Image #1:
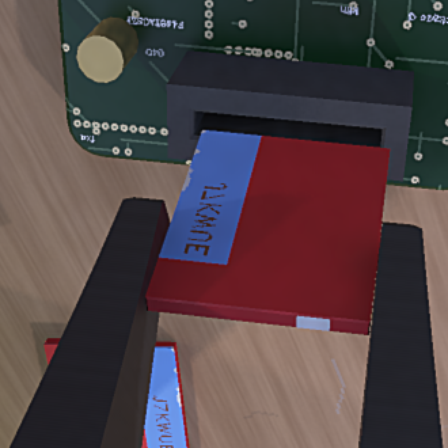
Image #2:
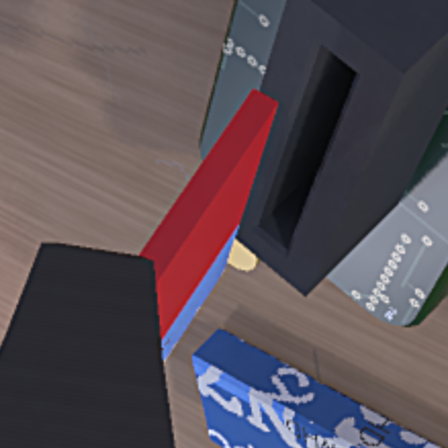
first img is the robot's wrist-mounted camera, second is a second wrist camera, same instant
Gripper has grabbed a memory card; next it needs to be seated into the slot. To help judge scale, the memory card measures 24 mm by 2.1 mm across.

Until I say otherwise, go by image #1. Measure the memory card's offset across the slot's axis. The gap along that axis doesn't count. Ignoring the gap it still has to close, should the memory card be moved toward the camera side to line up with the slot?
No
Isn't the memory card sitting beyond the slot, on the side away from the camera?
No
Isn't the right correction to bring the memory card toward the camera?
No
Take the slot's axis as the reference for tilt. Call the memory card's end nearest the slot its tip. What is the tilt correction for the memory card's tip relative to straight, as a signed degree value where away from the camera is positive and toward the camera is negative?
+11.0°
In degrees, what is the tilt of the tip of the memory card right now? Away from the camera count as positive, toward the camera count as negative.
-11.0°
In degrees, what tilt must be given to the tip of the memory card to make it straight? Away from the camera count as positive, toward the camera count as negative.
+11.0°
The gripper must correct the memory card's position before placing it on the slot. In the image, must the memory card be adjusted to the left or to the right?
To the left
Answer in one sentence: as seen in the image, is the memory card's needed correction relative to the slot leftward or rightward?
Its needed correction is leftward.
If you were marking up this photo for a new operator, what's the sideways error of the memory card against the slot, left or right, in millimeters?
Right, 2 mm
